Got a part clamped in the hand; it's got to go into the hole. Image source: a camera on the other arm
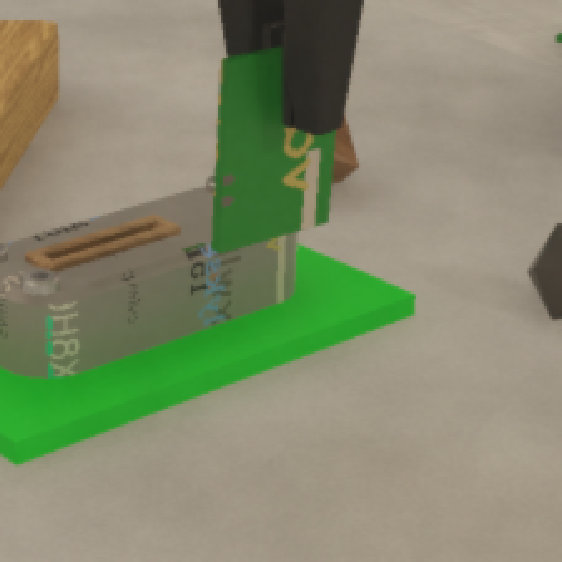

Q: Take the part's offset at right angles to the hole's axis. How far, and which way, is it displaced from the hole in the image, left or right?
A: 28.5 mm right

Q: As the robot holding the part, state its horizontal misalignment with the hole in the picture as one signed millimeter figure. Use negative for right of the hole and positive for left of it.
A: -28.5 mm

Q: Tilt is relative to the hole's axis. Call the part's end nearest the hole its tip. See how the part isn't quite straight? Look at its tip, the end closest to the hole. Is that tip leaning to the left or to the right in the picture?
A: Left

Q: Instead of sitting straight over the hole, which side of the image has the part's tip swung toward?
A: Left

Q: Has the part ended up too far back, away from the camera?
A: No

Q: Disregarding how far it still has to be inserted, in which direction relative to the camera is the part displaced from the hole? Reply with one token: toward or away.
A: toward

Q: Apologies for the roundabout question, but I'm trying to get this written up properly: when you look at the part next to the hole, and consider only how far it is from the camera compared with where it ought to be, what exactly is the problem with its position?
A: It's too close to the camera
